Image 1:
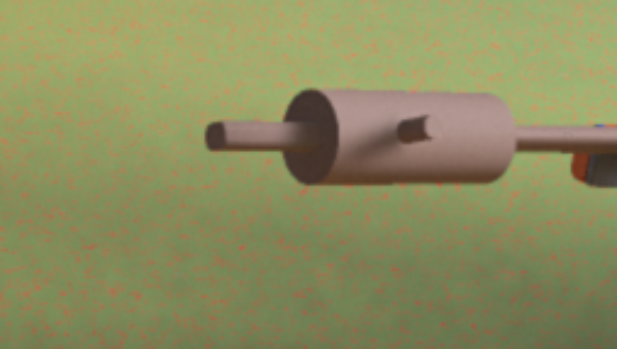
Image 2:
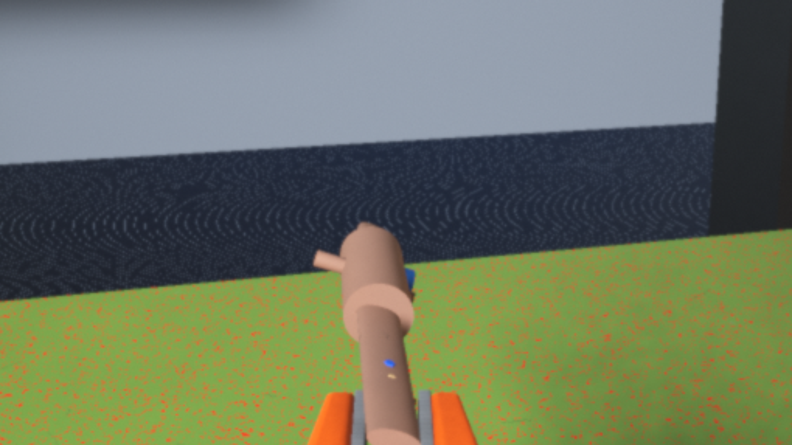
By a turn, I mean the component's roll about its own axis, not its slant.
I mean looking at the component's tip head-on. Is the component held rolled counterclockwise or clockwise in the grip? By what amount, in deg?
19.1° counterclockwise

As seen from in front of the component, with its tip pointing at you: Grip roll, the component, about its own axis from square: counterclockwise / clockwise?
counterclockwise

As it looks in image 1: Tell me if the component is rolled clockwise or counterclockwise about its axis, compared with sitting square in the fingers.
counterclockwise
